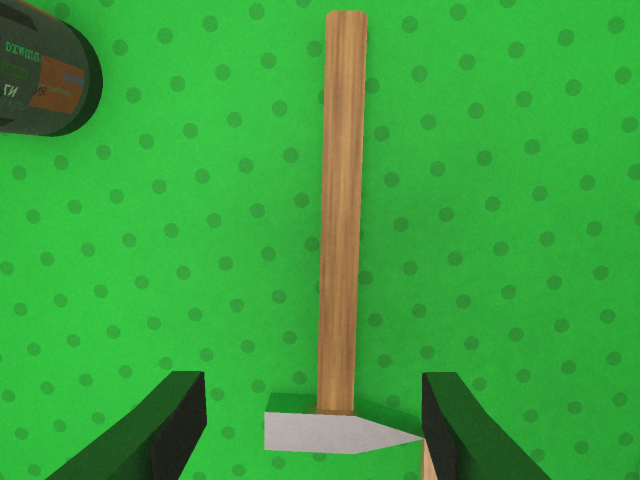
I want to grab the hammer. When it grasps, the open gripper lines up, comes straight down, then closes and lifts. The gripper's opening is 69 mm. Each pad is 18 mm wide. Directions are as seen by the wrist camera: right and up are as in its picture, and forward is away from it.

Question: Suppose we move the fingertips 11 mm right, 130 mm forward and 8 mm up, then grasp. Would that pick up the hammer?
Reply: Yes

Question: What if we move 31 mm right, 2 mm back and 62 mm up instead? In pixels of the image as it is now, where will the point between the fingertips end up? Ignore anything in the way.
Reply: (411, 202)

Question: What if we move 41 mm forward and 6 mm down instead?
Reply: (314, 379)

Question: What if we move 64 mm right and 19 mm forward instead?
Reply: (490, 381)

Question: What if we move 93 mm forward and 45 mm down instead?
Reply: (315, 424)

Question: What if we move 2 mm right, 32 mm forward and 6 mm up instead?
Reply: (319, 356)

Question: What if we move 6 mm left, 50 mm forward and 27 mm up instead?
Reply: (301, 294)

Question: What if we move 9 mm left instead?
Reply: (285, 398)

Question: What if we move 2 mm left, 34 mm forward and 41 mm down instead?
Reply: (309, 472)
